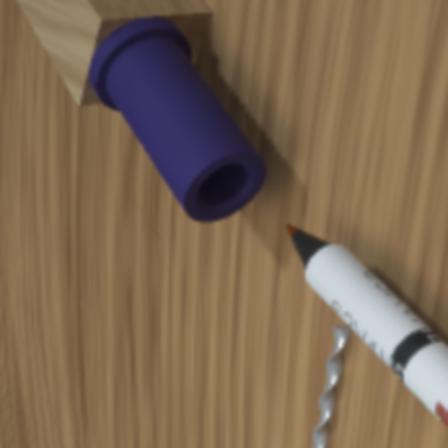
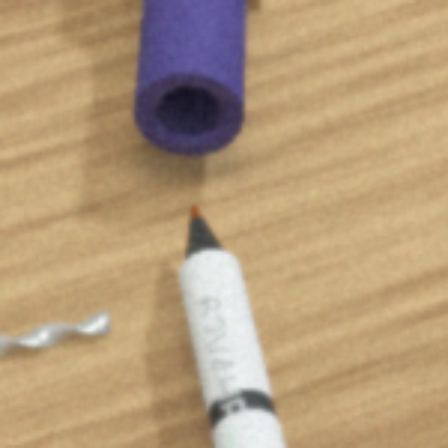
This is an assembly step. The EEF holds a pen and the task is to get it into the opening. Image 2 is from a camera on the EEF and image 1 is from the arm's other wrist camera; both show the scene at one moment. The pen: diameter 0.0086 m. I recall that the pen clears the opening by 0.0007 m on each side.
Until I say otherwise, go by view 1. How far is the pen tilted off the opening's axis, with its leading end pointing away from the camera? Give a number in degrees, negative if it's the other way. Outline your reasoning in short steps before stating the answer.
If it were straight, the pen would be seen about 56° from end-on
It's seen about 47° from end-on
Its back end leans 56 - 47 = 9° nearer to the camera, so its leading end points further from the camera
Answer: 9
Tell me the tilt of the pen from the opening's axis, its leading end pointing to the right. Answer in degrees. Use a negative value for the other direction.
-6
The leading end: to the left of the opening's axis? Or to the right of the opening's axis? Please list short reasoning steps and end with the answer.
Leading end at [288, 226], opening at [225, 188]
Gap along the axis ≈ 12.8 mm
Pushed straight in, it lands at [254, 180]
Its miss has a component of 28.4 px to the right
Scale that way ≈ 5.68 px/mm
Offset = 28.4 / 5.68 = 5.0 mm
Answer: Right
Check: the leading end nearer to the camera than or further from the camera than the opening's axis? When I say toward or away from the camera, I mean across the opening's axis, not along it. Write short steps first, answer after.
View 1: leading end at [288, 226], opening at [225, 188]
View 2: leading end at [193, 207], opening at [189, 116]
Let g be the gap along the axis, d the offset away from view 1's camera, and s the offset to the right in view 1
s ≈ 5.0 mm
In view 1 it looks 12.1 mm out along the axis: 0.79 g + 0.61 d - 0.01 s = 12.1
In view 2 it looks 1.3 mm across the axis (right is positive): -0.69 d + 0.72 s = 1.3
Solving: g = 12.8 mm, d = 3.3 mm
Answer: Further
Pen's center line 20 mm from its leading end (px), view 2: [217, 308]
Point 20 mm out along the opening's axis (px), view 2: [184, 215]
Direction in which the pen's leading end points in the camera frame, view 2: [-0.20, -0.78, 0.59]
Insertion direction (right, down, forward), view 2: [0.00, -0.81, 0.58]
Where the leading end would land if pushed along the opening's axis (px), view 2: [196, 145]
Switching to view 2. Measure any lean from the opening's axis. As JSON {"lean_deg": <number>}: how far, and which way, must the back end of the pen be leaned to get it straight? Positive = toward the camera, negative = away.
{"lean_deg": -3}
